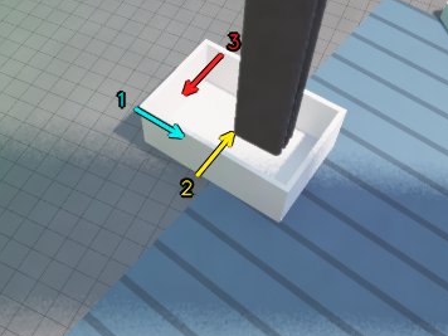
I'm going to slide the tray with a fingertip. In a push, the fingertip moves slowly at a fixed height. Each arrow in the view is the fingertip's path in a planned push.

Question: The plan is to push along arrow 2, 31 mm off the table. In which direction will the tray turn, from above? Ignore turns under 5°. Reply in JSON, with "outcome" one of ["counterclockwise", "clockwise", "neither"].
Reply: {"outcome": "neither"}
